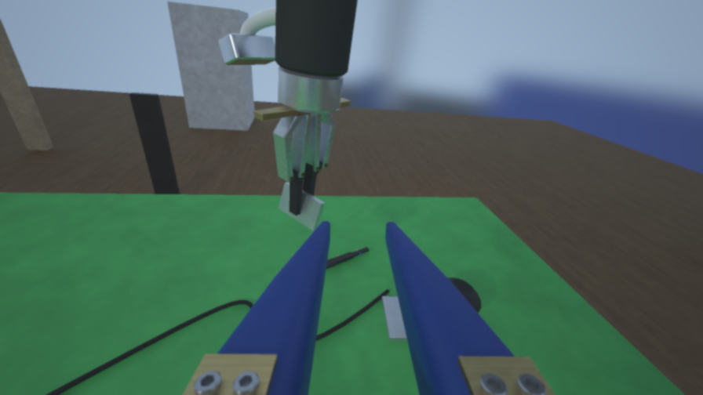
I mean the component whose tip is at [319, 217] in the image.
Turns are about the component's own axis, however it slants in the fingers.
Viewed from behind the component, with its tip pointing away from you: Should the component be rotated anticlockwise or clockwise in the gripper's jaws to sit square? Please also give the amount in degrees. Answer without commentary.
Clockwise, 15 deg

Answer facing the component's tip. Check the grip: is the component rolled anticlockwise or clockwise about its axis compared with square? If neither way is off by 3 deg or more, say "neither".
Clockwise

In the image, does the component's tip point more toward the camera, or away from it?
Toward

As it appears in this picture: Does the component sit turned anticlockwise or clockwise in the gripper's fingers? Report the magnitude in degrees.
Clockwise, 15 deg

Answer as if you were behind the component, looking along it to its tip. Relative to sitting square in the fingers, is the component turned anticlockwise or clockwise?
Anticlockwise
